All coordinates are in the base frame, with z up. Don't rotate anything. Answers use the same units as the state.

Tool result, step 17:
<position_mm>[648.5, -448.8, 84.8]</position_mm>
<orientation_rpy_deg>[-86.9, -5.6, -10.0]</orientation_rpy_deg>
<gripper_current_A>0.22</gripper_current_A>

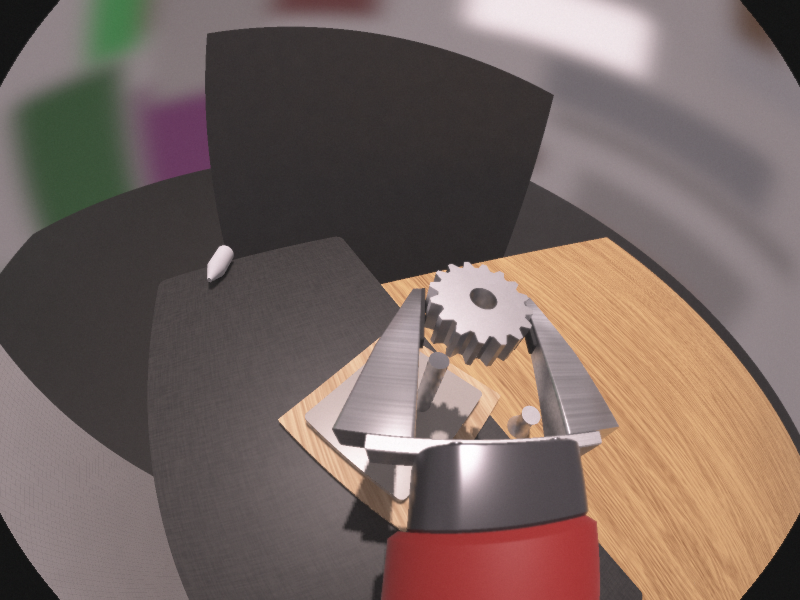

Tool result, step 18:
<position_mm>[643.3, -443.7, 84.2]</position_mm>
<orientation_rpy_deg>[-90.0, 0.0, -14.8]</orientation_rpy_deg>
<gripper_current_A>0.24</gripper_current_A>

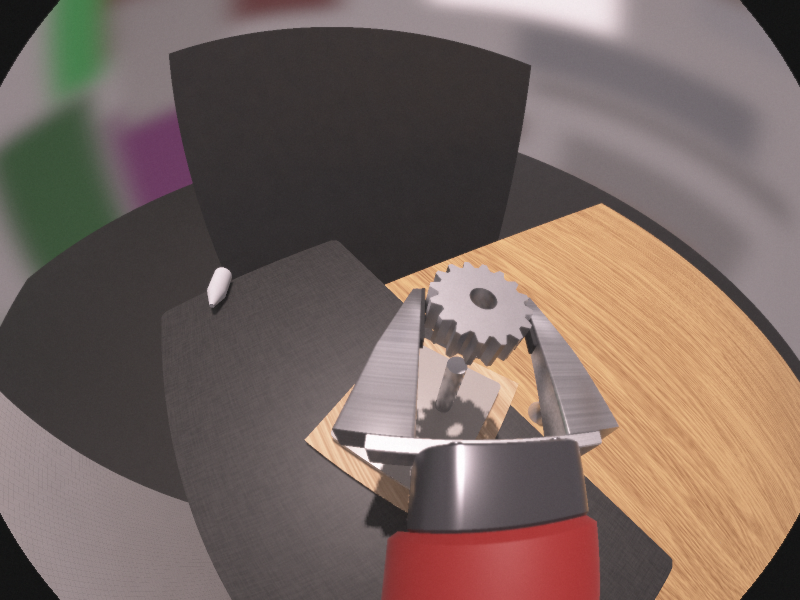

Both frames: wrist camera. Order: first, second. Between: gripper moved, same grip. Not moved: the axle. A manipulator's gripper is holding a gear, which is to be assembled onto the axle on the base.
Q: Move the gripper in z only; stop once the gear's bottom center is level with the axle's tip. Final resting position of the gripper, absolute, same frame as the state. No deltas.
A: [643.3, -443.7, 45.7]

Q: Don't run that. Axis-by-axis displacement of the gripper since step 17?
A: [-5.2, 5.1, -0.6]
